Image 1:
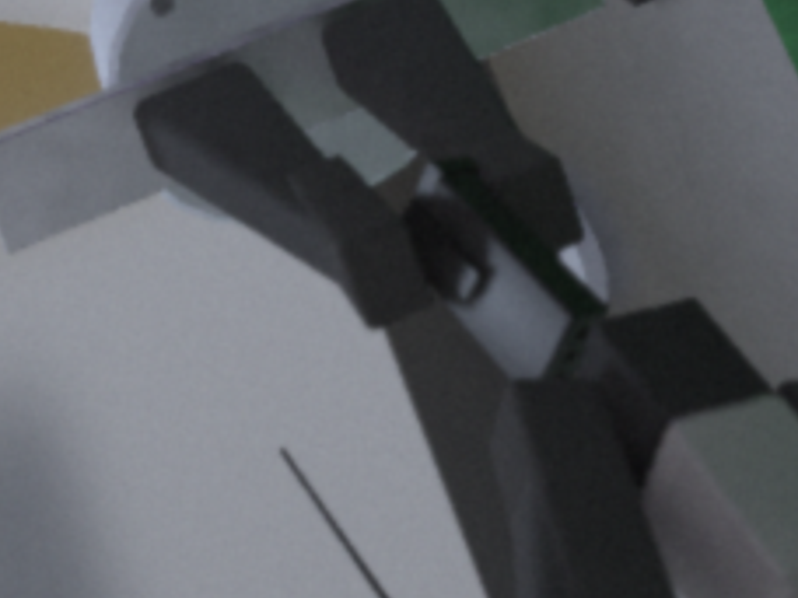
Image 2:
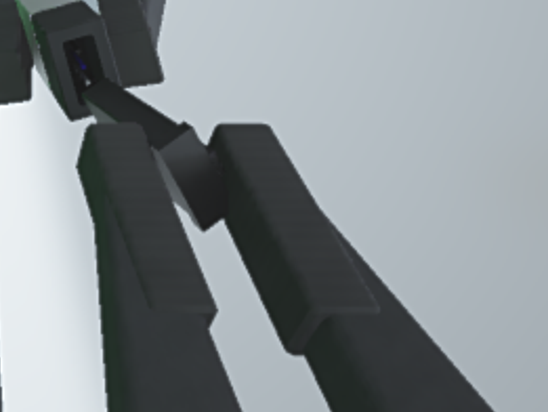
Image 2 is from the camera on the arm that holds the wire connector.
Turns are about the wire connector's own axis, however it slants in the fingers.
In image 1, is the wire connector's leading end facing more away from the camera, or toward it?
toward
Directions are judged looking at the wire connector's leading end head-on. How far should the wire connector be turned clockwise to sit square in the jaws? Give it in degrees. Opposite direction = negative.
-30.0
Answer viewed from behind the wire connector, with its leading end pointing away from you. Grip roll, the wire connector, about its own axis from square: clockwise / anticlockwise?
anticlockwise
